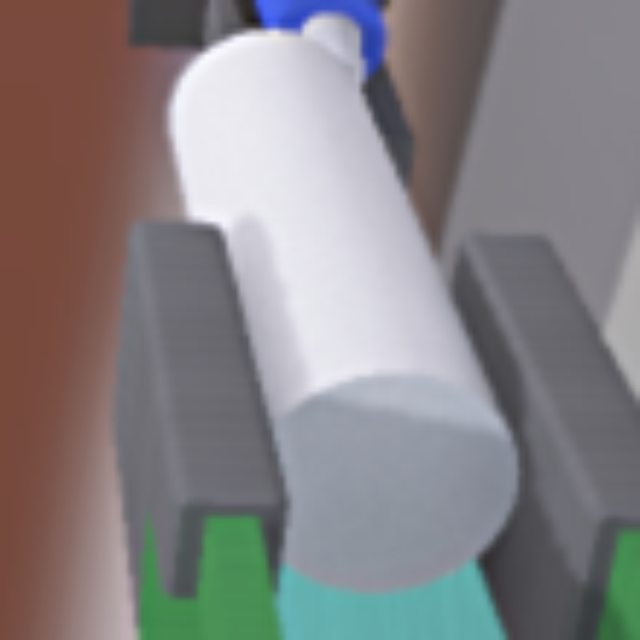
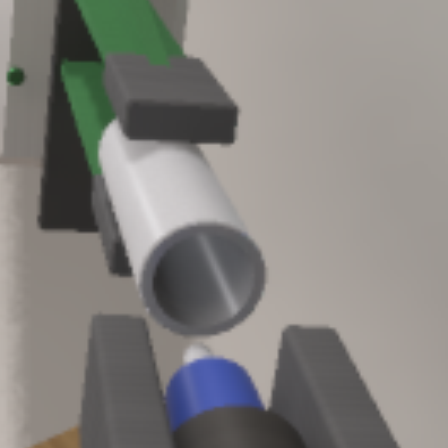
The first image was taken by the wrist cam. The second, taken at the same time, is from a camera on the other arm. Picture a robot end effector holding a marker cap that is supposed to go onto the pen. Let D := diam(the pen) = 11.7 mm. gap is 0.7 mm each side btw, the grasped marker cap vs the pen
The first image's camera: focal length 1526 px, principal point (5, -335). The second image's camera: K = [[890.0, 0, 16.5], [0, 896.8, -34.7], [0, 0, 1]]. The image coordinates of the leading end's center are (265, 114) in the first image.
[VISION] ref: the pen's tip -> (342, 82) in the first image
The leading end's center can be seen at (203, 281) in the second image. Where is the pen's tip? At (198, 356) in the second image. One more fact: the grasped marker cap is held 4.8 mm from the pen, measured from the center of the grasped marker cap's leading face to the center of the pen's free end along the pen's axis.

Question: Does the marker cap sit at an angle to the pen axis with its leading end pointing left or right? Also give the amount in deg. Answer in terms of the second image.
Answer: 3° right
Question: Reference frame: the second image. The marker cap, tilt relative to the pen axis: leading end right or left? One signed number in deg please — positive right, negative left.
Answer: 3
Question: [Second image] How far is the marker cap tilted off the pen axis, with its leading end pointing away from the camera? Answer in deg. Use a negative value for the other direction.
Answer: -2
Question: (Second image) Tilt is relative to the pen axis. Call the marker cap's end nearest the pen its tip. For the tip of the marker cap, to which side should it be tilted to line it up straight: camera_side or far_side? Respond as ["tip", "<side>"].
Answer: ["tip", "far_side"]
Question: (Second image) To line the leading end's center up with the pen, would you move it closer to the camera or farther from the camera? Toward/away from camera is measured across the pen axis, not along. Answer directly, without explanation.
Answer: Farther
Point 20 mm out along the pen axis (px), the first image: (388, 230)
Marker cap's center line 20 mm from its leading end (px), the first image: (315, 269)
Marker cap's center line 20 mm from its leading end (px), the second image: (170, 206)
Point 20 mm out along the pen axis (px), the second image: (170, 262)
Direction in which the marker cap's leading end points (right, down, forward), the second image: [0.04, 0.21, -0.98]
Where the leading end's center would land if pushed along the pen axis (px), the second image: (211, 304)
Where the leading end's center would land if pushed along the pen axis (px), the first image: (258, 83)
